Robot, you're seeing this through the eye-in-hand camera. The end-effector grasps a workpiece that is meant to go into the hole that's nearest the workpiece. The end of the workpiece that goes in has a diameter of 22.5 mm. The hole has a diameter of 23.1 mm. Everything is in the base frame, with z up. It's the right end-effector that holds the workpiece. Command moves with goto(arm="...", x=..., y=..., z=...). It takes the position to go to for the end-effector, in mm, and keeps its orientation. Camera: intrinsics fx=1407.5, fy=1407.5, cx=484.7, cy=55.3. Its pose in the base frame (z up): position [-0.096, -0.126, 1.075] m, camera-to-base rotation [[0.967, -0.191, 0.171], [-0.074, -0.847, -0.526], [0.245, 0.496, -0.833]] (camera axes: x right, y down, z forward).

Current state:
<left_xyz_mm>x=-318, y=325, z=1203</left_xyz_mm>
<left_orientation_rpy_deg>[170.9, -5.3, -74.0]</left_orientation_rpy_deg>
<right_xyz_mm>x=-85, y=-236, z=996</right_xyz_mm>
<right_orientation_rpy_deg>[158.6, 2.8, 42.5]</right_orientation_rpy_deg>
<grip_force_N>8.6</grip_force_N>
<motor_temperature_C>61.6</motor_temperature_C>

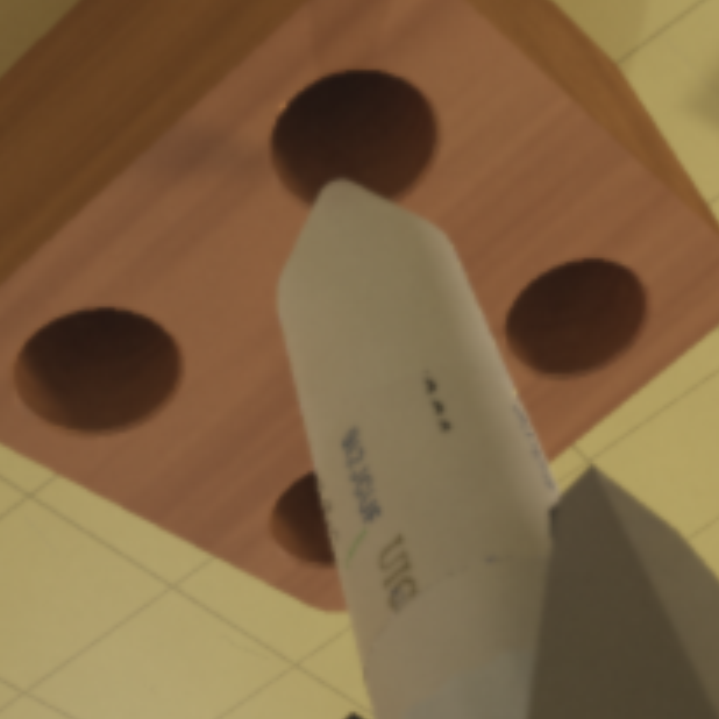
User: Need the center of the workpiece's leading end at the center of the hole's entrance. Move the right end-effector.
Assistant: goto(arm="right", x=-81, y=-232, z=990)

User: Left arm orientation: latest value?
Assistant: [170.9, -5.3, -74.0]
